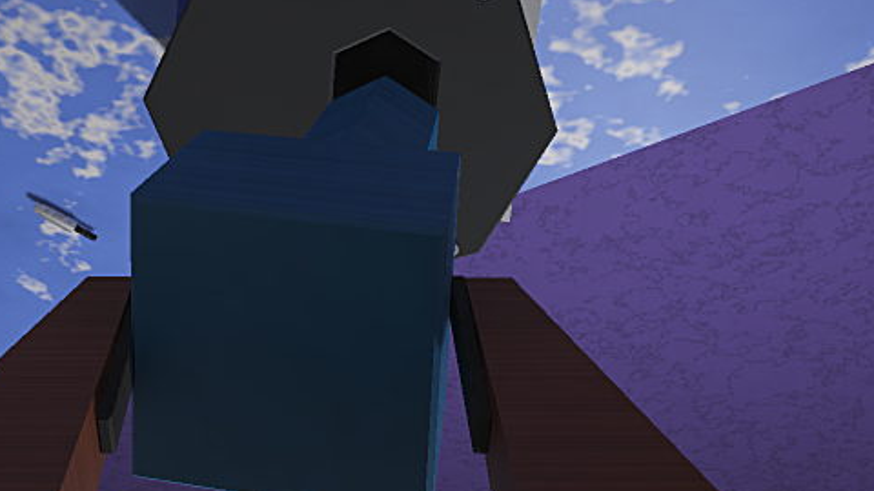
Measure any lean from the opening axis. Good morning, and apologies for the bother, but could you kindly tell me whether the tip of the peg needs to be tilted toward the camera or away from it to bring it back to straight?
Toward

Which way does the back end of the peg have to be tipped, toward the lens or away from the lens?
Away from the lens

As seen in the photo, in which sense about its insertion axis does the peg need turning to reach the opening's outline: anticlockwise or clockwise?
clockwise

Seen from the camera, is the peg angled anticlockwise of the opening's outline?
Yes

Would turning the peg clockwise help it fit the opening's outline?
Yes.

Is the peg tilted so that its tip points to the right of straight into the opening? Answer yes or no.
yes

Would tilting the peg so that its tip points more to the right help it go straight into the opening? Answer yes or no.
no

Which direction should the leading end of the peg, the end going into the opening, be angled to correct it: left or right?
left

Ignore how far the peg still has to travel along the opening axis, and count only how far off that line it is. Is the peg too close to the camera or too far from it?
Too far

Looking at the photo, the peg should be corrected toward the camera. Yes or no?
Yes
